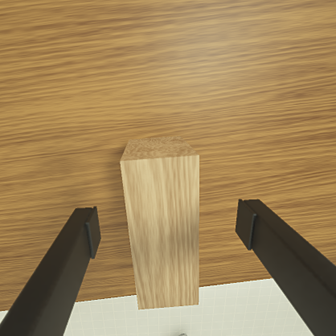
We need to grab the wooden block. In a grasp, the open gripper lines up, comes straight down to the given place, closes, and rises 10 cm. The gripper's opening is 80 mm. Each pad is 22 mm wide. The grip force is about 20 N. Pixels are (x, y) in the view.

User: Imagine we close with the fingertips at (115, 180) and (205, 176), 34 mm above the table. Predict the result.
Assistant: It's held firmly, and lifts cleanly.
